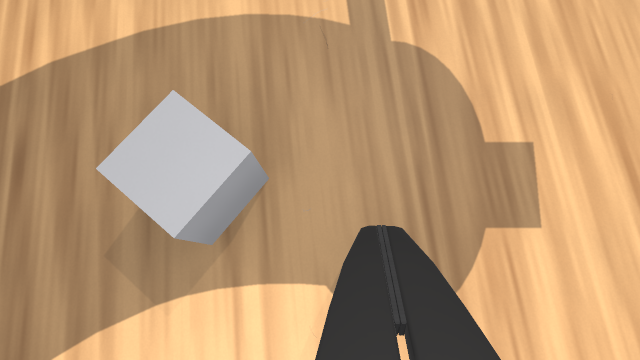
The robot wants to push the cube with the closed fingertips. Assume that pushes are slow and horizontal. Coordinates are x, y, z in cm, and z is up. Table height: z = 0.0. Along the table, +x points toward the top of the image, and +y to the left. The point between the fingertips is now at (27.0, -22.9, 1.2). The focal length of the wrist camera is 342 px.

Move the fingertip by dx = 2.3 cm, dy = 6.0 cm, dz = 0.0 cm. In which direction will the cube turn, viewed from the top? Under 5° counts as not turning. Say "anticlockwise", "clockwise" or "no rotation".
anticlockwise
